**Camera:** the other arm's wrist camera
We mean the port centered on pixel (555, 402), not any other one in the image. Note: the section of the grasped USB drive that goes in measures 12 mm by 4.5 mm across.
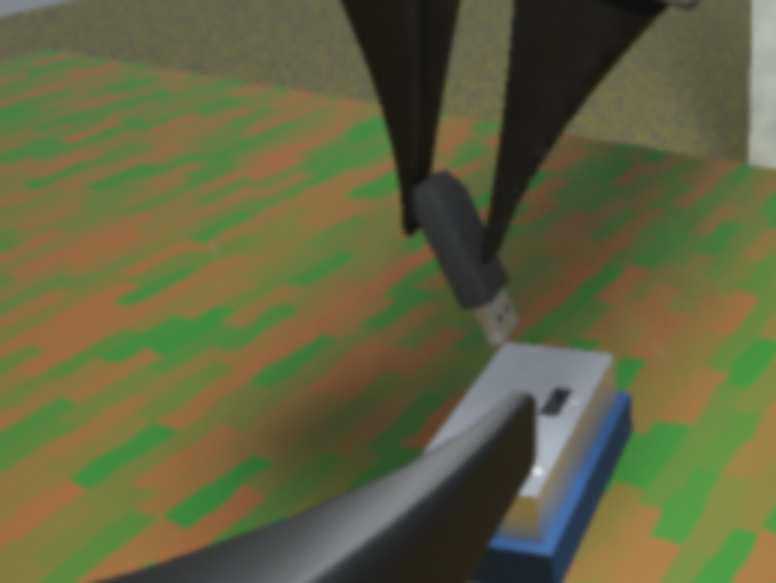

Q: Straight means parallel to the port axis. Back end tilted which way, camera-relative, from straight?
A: Away from the camera.
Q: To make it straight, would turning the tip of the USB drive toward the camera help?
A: No
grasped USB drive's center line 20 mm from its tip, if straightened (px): [495, 267]
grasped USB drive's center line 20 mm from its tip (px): [473, 268]
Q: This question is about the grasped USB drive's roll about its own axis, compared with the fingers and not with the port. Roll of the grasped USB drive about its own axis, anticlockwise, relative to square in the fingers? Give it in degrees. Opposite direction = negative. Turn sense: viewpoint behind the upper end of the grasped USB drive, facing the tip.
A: -1
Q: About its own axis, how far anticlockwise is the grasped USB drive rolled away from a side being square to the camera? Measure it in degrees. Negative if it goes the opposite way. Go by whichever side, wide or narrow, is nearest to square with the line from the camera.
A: -32
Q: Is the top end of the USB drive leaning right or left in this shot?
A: Left.
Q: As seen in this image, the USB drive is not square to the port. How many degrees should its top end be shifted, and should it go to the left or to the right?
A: 16 degrees, to the right
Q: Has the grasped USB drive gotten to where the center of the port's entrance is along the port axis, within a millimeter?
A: no
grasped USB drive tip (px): [504, 333]
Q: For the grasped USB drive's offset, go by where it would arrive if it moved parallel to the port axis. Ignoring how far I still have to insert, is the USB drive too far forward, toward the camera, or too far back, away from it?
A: It's too far back.
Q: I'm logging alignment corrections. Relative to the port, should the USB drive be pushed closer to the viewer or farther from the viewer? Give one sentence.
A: It should be pushed closer to the viewer.
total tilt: 18 degrees
